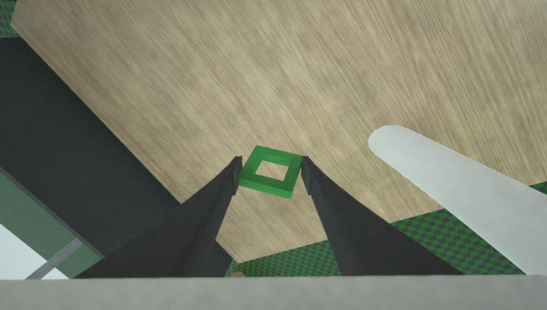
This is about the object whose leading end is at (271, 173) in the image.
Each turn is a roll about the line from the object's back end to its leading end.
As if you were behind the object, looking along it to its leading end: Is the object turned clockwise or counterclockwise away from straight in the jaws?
clockwise
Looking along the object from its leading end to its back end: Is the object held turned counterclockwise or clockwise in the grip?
counterclockwise
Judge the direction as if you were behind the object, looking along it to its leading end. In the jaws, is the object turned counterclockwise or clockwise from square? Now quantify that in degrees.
18 degrees clockwise
